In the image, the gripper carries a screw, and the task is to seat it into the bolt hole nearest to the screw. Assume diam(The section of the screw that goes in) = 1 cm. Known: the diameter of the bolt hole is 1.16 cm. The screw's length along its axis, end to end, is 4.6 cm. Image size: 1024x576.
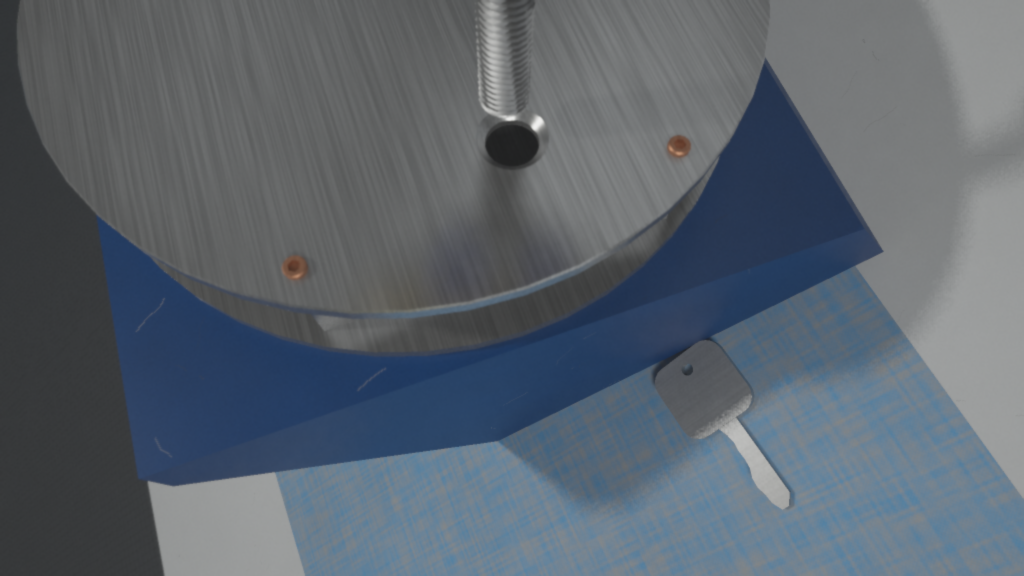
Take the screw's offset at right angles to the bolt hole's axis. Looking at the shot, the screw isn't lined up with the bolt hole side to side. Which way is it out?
Left
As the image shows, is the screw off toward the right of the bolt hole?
No
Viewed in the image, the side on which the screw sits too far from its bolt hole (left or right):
Left
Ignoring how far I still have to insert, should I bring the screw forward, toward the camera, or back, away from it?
I should bring it forward.
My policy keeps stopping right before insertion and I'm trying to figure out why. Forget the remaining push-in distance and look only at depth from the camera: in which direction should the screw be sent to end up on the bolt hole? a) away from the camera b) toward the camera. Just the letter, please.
b
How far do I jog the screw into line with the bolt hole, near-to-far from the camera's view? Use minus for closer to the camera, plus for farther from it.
-3 mm
